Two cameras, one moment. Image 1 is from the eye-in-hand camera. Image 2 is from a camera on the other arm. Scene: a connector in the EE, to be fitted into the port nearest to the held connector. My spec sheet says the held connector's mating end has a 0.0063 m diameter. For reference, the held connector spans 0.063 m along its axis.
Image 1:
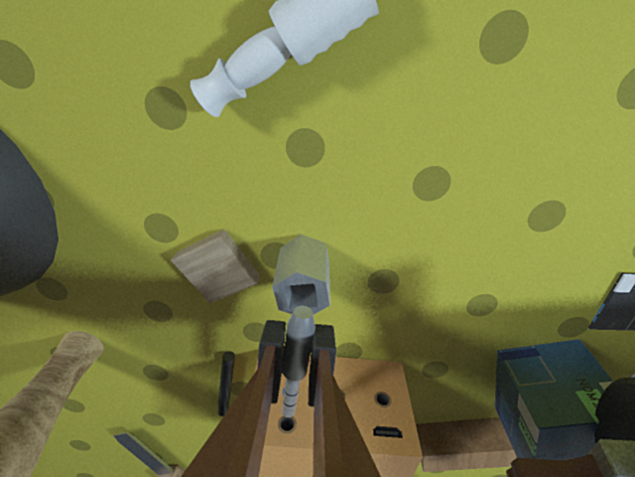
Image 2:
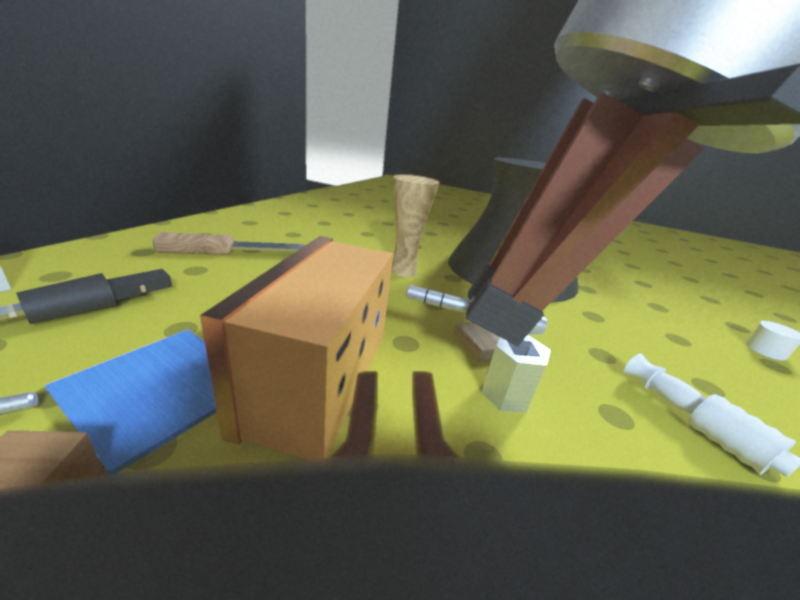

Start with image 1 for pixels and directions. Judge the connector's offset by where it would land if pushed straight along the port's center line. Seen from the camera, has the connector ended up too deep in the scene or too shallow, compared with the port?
Too shallow
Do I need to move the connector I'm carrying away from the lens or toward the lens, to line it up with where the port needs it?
I need to move it away from the lens.
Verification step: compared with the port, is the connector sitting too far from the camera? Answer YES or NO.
NO
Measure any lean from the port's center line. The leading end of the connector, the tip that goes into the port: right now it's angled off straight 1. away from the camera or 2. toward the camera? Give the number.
2
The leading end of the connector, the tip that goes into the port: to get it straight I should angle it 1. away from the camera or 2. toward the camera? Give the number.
1
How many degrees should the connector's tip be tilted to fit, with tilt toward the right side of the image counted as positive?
2.3°
